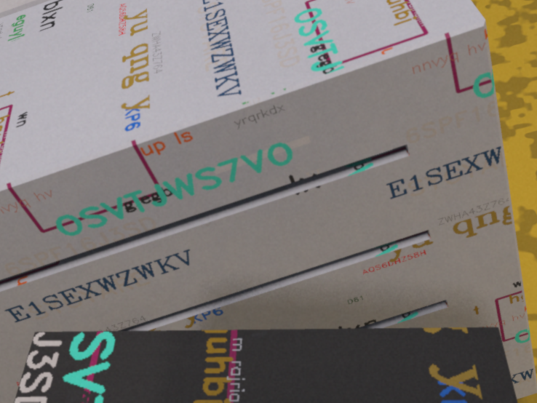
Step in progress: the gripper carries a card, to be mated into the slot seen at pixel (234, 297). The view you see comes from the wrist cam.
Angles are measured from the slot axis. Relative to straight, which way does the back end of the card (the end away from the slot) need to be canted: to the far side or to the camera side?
Camera side

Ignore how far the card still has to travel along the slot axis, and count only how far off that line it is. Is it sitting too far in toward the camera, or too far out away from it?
Too far in toward the camera

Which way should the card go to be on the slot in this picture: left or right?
left

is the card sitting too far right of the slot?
yes

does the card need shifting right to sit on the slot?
no

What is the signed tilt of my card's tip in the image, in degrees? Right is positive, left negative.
9°

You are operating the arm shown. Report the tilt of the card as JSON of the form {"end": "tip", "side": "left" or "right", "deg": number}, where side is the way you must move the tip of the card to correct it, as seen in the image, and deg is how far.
{"end": "tip", "side": "left", "deg": 9}

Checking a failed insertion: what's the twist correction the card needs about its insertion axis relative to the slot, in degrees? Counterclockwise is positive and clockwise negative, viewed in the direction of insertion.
16°

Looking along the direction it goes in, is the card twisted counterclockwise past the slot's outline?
No.

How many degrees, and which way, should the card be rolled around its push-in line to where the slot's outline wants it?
16° counterclockwise.
